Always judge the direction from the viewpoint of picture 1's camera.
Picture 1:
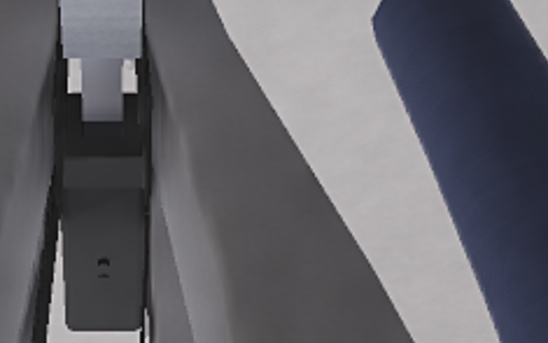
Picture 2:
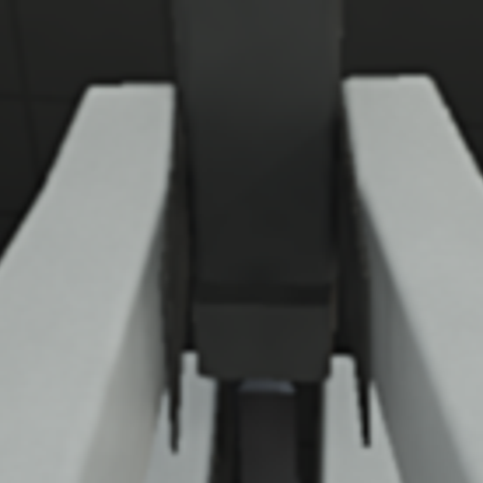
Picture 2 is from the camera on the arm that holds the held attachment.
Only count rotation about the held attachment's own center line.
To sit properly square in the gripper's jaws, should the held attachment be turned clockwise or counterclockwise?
clockwise
